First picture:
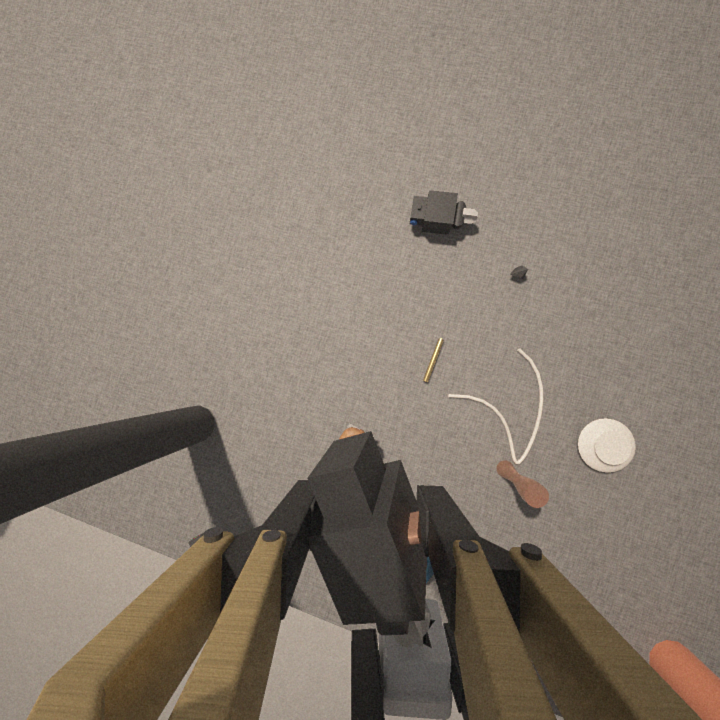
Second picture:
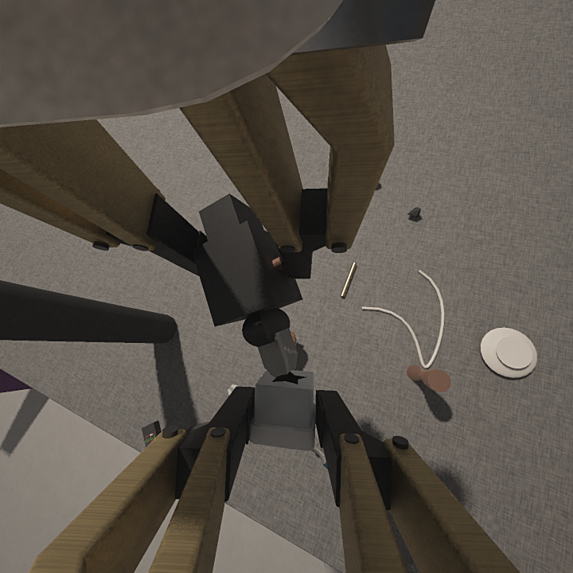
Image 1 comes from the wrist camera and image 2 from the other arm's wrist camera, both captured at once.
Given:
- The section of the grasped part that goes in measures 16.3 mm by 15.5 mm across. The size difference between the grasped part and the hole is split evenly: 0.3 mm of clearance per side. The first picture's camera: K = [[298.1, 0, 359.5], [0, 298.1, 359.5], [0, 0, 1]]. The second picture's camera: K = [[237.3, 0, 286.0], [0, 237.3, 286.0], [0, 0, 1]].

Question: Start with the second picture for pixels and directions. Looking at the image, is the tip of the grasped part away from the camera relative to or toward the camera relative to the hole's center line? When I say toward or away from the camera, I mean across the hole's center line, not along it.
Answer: Toward

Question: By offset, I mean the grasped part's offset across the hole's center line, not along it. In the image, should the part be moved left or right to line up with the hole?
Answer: Right

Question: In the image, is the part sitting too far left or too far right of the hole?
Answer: Left

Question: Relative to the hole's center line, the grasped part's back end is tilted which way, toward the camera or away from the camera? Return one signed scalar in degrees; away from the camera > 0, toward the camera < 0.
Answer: 4

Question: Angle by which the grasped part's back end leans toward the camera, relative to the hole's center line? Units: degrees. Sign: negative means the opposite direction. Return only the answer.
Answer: -4

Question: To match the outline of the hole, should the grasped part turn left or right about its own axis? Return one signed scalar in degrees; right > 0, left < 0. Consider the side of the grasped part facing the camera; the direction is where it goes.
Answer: 12

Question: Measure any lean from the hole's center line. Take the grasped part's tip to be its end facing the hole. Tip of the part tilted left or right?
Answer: Right
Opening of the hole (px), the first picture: [414, 626]
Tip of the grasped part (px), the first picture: [415, 635]
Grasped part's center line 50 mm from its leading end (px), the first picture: [371, 524]
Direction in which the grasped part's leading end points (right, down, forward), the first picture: [0.35, 0.93, 0.10]
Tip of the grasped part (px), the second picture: [284, 372]
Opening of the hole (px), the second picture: [287, 377]
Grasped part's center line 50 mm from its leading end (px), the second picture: [249, 269]
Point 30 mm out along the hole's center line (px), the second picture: [289, 314]
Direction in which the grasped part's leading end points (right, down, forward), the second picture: [0.33, 0.94, -0.13]
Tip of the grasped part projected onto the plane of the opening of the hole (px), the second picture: [283, 382]
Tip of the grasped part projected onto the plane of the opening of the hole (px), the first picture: [415, 644]

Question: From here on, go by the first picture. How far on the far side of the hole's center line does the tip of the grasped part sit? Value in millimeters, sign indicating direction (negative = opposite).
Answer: -6.9
